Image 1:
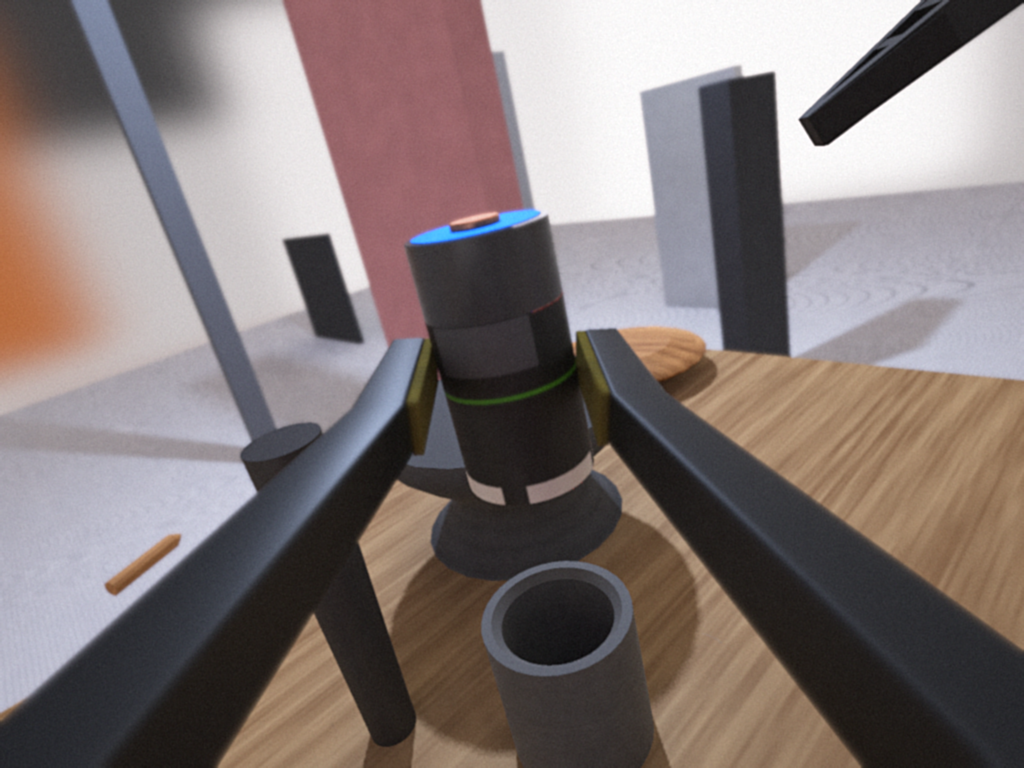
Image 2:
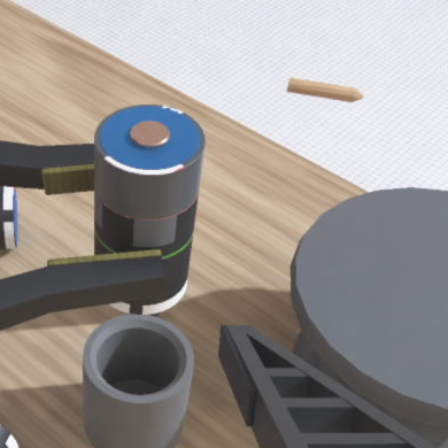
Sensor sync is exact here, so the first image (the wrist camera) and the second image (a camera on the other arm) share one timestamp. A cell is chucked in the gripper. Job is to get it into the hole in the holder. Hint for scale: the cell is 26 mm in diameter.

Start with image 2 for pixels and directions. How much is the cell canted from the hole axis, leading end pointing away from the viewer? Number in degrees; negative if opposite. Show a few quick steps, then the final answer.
If it were straight, the cell would be seen about 42° from end-on
It's seen about 42° from end-on
Its tail end leans 42 - 42 = 0°
Answer: 0

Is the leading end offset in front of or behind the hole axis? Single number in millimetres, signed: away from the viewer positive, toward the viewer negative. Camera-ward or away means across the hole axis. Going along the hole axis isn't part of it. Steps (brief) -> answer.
Image 2: leading end at [140, 279], hole at [138, 356]
Image 1: leading end at [531, 469], hole at [555, 612]
Let g be the gap along the axis, d the offset away from image 2's camera, and s the offset to the right in image 2
s ≈ -1.3 mm
In image 2 it looks 21.4 mm out along the axis: 0.6 g + 0.8 d = 21.4
In image 1 it looks 2.0 mm across the axis (right is positive): -0.97 d + 0.25 s = 2.0
Solving: g = 38.9 mm, d = -2.4 mm
Answer: -2.4

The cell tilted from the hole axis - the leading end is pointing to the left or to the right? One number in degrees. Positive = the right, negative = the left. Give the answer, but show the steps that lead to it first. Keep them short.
Leading end at [140, 279]
50 mm back along its center line: [149, 136]
If it were straight, that would be at [151, 136]
The difference has a component of 1.3 px to the left
At about 4.29 px/mm, that's 1.3 / 4.29 = 0.3 mm
Its tail end leans asin(0.3 / 50) = 0° that way
Answer: 0
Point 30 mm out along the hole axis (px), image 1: [529, 503]
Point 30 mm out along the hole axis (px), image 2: [143, 294]
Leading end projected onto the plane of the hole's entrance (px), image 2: [133, 362]
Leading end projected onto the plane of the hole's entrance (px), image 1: [565, 615]

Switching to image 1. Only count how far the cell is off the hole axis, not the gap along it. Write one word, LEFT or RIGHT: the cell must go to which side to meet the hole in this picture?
LEFT

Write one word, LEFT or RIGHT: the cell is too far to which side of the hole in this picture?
RIGHT
